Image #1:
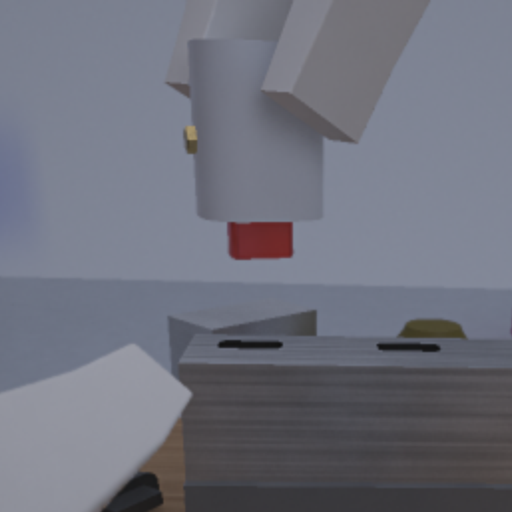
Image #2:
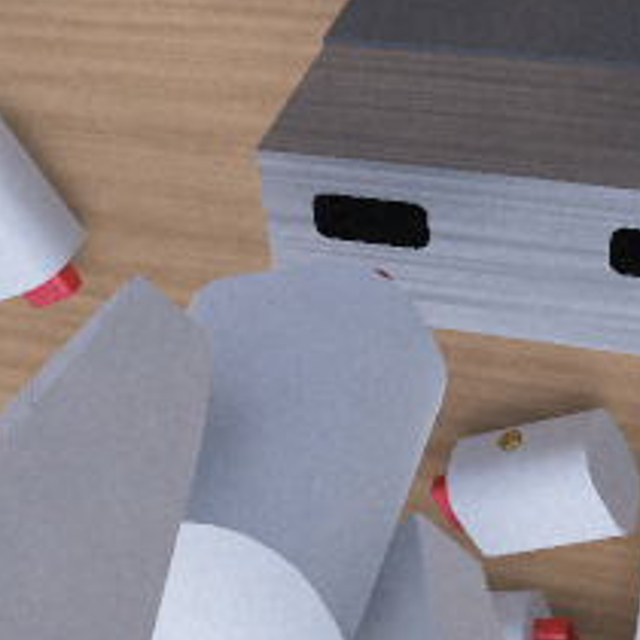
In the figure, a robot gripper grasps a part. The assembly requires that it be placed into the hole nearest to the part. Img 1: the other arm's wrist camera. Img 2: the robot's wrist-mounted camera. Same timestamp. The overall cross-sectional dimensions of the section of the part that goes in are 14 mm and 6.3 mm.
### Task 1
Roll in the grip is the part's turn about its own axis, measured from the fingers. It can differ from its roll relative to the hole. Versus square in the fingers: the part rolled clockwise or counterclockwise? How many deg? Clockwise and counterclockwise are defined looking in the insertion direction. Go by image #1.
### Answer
23° clockwise
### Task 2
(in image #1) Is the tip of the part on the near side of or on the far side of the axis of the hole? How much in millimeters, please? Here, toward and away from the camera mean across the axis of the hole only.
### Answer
3.6 mm to the far side
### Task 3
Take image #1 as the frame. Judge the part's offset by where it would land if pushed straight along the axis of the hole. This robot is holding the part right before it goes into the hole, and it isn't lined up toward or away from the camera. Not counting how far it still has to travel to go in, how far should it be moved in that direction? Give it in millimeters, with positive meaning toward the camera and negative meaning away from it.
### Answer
+3.6 mm
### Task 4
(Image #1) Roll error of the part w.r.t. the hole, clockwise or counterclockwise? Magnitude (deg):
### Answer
19° counterclockwise
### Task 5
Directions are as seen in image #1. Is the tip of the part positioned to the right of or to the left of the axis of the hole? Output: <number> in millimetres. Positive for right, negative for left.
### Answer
2.9
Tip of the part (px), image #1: [261, 256]
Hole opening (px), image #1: [250, 344]
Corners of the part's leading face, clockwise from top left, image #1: [228, 255], [286, 253], [293, 258], [234, 260]
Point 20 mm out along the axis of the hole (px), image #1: [247, 254]
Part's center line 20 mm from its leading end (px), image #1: [258, 160]
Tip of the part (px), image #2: [340, 297]
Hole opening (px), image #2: [370, 221]
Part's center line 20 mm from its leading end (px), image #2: [277, 428]
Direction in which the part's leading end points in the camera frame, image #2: [0.33, -0.63, 0.70]
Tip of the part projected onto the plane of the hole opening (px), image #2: [388, 197]
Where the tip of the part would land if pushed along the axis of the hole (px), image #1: [263, 340]
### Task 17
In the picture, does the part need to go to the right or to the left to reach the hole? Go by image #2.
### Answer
It needs to go to the left.
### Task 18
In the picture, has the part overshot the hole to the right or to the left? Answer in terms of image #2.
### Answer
It has overshot to the right.
